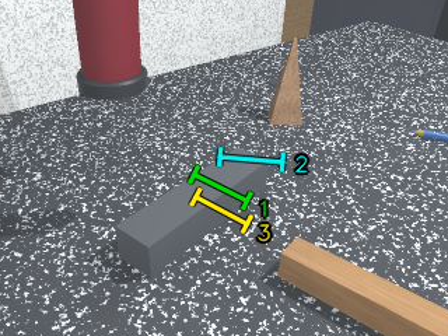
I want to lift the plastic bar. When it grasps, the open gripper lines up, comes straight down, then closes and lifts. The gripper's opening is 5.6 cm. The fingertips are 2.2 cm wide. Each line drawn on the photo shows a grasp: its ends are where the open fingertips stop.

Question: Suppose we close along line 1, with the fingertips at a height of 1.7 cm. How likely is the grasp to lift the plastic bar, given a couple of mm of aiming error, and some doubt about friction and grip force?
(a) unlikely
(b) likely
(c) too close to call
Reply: b
